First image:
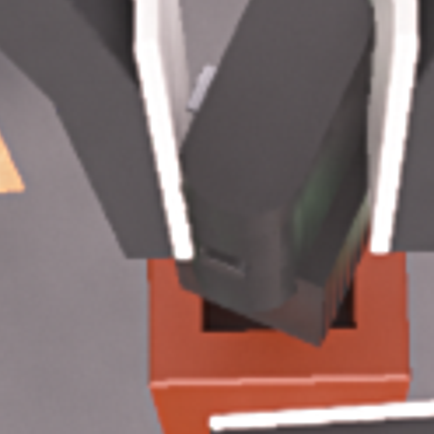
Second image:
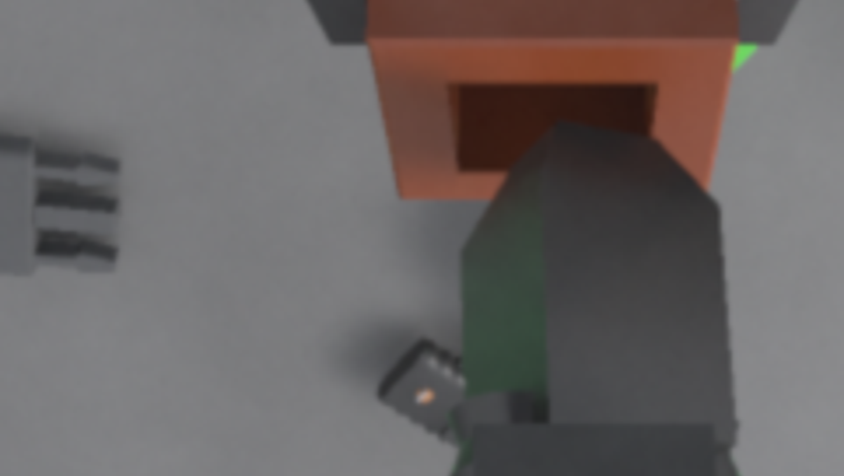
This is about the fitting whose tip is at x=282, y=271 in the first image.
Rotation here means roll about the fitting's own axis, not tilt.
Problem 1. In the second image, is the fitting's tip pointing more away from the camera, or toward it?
Away
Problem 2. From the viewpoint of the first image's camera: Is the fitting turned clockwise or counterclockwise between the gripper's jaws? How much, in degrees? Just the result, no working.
Clockwise, 25.4°
